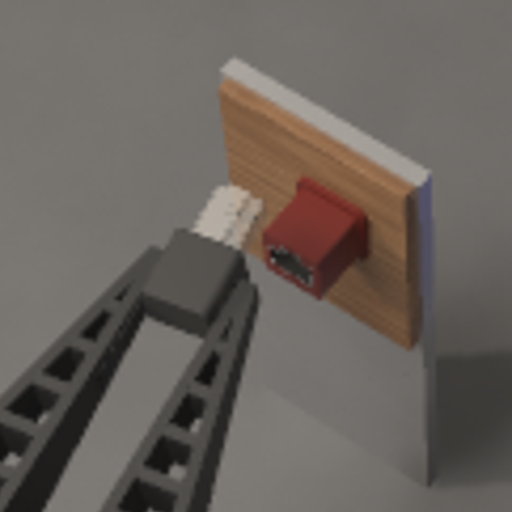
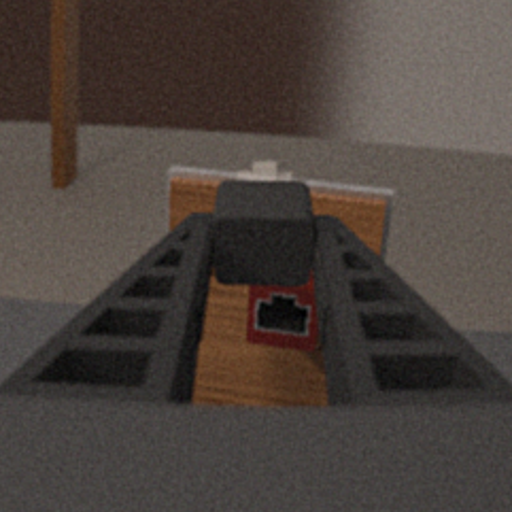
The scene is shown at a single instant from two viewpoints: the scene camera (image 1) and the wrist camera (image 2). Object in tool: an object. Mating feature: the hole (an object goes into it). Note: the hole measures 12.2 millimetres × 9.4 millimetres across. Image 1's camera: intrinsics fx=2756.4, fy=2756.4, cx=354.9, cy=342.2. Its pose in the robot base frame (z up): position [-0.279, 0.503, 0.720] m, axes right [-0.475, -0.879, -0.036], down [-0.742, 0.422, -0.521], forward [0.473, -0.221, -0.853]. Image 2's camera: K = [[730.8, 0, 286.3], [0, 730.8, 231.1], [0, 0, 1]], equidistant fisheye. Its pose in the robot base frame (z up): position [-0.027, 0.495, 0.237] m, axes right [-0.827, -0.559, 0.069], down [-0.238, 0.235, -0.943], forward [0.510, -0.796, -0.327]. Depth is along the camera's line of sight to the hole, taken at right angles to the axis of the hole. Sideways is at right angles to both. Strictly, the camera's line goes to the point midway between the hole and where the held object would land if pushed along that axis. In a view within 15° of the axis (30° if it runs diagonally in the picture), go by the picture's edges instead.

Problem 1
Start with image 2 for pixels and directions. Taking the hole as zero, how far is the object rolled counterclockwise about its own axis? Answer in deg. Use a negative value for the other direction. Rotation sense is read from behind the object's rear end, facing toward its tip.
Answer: 2
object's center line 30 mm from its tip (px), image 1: [184, 304]
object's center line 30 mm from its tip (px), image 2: [262, 244]
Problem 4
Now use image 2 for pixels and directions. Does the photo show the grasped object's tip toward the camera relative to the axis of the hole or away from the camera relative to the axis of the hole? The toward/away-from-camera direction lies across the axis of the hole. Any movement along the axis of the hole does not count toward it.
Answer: toward
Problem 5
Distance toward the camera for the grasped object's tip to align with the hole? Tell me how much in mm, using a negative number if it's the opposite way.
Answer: -30.5
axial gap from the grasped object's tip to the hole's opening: 8.6 mm
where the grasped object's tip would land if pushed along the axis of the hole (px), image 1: [266, 174]
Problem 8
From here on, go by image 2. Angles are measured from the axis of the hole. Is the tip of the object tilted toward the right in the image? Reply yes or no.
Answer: no
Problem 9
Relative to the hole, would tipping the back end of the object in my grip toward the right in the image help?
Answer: No
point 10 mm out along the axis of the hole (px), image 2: [275, 336]
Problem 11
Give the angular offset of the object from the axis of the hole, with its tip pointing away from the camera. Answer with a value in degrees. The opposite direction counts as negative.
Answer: 0
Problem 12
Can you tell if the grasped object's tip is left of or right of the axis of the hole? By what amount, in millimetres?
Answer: left, 17.2 mm
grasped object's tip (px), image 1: [243, 199]
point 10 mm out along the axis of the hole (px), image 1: [266, 294]
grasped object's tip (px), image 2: [263, 185]
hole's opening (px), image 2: [282, 317]
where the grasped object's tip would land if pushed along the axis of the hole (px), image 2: [271, 175]
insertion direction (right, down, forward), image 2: [0.16, -0.31, 0.94]
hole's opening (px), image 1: [291, 266]
